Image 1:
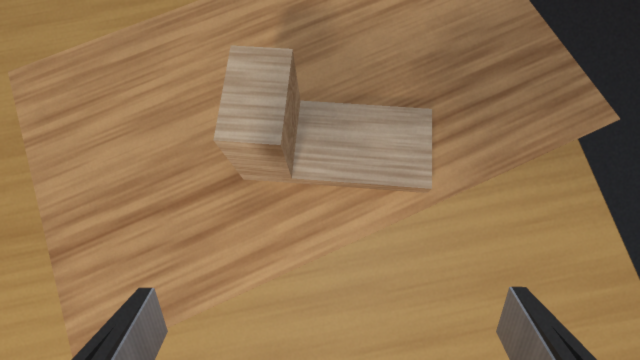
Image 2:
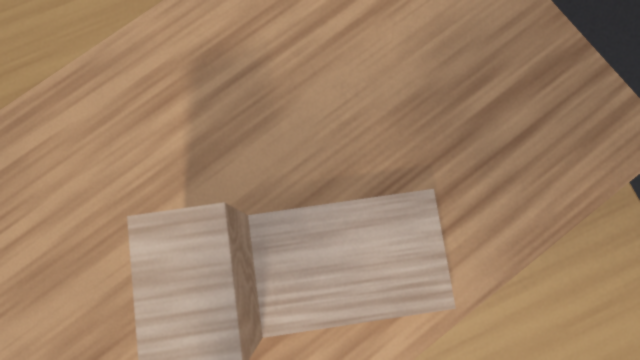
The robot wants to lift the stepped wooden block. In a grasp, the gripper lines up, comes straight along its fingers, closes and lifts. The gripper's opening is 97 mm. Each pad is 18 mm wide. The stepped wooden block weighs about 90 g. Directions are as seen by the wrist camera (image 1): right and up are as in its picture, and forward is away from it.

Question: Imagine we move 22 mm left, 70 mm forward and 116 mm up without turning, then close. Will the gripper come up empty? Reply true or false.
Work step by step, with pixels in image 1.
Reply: Open fingertips: (179, 16) and (382, 12)
Their height above the table: 78 mm
Way in: clear.
Between the pads: nothing. They close 13 mm to the side of it.
Answer: true

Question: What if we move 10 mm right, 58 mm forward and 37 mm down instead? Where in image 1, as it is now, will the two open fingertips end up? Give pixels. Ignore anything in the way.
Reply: (239, 348) and (459, 348)

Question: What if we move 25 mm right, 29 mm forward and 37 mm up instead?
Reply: (264, 181) and (531, 179)
